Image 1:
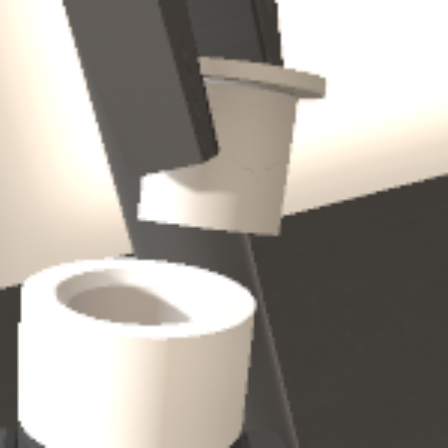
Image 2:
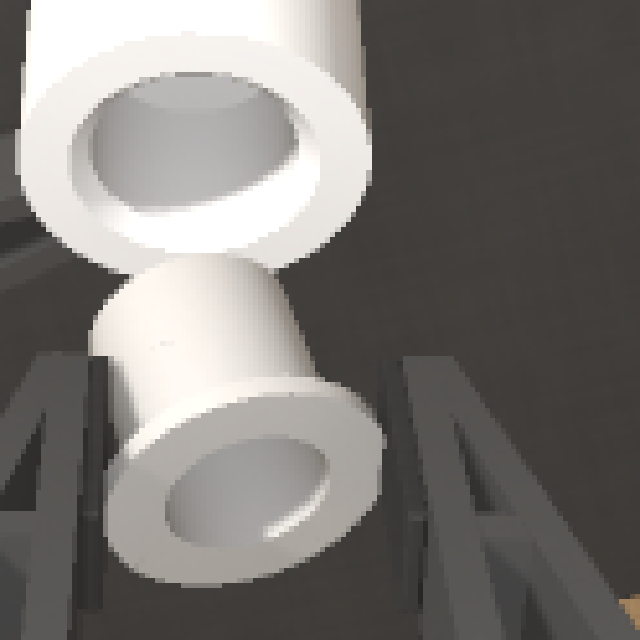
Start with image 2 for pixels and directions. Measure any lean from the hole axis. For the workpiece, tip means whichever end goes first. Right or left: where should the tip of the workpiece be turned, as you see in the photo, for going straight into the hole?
right
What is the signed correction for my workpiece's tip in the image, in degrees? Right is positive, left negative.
15°
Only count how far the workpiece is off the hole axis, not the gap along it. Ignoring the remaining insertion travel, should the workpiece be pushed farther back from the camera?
No.
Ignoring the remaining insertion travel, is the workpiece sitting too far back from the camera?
Yes.
